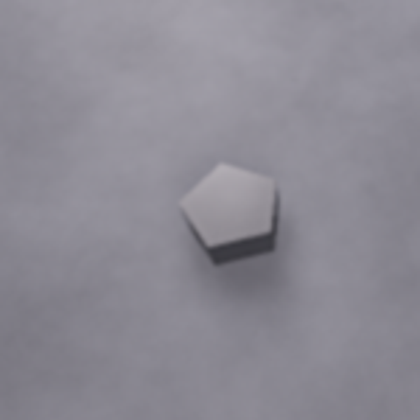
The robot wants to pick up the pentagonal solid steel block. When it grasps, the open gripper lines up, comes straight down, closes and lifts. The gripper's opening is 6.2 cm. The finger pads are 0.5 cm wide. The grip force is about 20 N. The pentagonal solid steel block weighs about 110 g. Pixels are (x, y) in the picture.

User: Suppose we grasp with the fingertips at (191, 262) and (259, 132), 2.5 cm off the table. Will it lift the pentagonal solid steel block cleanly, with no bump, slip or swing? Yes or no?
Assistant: No
